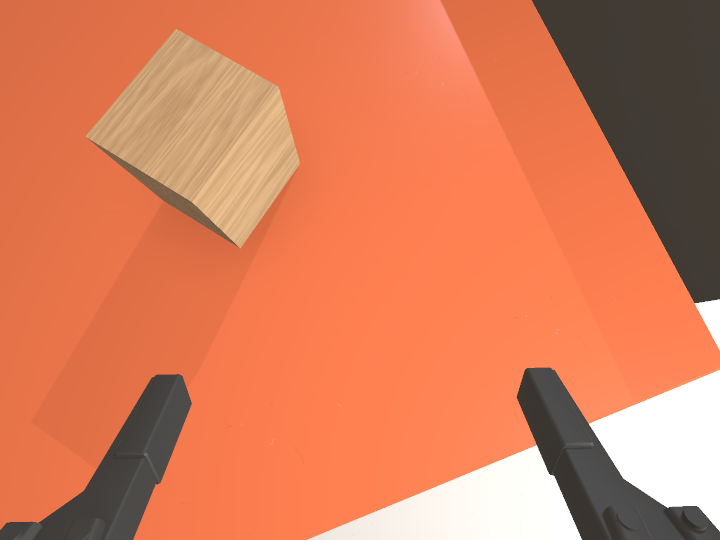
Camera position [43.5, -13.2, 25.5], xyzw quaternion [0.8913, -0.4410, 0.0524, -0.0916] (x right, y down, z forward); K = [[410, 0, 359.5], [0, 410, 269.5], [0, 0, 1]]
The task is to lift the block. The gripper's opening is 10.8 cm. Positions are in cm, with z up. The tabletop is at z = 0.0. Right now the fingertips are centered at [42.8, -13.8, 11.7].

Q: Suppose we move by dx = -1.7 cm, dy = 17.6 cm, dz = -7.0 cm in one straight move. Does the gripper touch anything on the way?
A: Yes.

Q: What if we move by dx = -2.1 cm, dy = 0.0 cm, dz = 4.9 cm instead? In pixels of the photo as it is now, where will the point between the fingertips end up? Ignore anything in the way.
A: [291, 488]

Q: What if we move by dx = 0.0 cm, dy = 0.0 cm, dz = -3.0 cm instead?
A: [354, 381]
